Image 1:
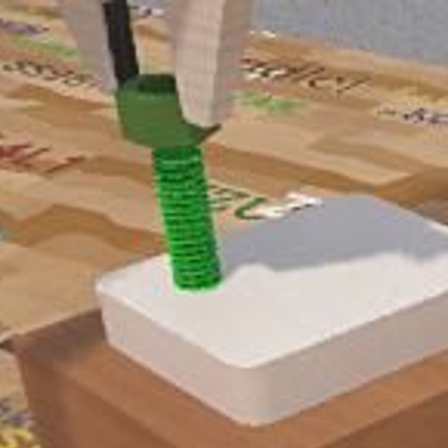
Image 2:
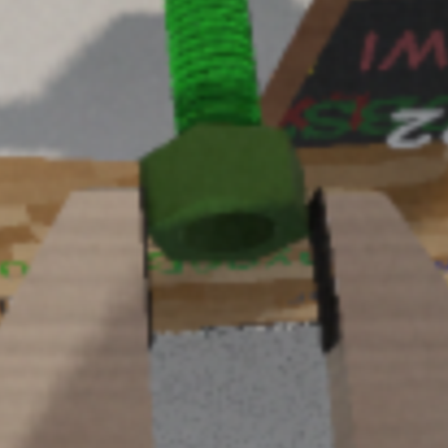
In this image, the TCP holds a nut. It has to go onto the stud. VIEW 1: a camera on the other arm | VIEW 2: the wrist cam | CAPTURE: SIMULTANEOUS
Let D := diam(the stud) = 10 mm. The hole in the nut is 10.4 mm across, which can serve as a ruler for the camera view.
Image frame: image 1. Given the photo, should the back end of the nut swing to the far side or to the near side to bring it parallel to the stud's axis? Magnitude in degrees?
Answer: 0°
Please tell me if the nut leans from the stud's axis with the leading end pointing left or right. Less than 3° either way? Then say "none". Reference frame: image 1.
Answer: none
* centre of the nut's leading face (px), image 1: (172,133)
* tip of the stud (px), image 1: (175,151)
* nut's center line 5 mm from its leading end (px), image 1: (167,105)
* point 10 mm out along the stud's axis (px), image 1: (166,96)
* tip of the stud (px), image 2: (219,133)
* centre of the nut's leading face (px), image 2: (221,160)
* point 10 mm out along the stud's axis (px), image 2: (227,216)
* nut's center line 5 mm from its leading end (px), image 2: (225,202)
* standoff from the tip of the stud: 3.4 mm
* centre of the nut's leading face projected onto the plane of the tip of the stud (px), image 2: (219,133)
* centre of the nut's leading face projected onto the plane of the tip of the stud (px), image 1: (175,152)
